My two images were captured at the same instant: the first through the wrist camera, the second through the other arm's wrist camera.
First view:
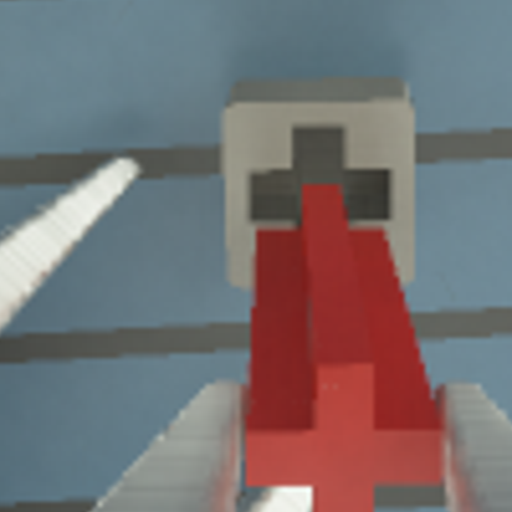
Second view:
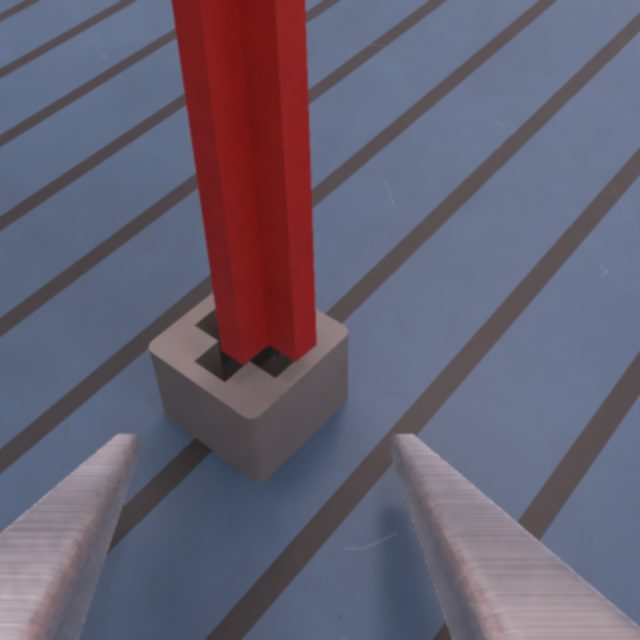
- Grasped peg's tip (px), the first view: (320, 246)
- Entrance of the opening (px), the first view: (320, 195)
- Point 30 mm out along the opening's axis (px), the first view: (318, 244)
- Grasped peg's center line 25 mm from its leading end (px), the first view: (324, 287)
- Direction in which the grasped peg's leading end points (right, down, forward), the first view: [-0.04, -0.22, 0.98]
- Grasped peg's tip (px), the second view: (268, 329)
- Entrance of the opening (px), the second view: (248, 338)
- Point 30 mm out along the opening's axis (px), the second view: (235, 234)
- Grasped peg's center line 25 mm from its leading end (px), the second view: (260, 234)
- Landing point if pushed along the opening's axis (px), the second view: (270, 353)
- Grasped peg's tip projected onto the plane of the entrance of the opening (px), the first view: (320, 234)

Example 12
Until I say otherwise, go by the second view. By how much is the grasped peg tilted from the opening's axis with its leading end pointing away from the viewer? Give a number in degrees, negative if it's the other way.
-3

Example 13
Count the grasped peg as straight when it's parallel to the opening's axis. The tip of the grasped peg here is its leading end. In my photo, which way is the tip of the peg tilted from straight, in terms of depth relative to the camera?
Toward the camera

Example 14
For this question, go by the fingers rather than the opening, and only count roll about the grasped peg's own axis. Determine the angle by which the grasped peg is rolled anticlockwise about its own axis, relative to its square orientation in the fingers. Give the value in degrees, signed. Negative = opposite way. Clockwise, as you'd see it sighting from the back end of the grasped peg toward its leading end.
-1

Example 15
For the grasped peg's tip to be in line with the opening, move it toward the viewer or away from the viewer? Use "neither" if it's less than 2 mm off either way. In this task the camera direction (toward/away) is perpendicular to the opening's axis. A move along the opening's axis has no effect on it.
Away

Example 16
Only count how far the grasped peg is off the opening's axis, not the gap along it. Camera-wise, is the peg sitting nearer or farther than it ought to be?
nearer

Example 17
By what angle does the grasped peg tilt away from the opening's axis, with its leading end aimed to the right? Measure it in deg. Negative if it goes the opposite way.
0
